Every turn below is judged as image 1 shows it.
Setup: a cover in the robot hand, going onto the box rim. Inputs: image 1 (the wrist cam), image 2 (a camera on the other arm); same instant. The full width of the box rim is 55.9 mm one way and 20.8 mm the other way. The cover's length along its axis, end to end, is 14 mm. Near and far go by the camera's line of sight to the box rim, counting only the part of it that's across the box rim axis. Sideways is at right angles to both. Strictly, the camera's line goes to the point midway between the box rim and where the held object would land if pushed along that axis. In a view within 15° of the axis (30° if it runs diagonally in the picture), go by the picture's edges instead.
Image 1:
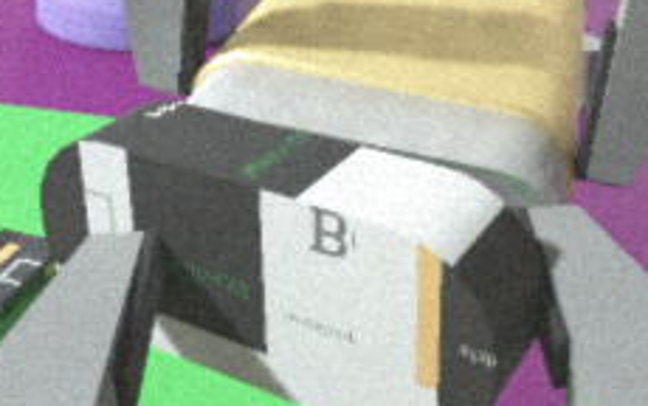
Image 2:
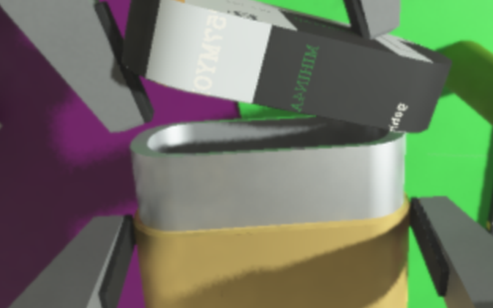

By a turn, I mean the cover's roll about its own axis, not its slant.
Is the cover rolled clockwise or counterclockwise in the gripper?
clockwise
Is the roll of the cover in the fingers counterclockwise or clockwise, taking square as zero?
clockwise
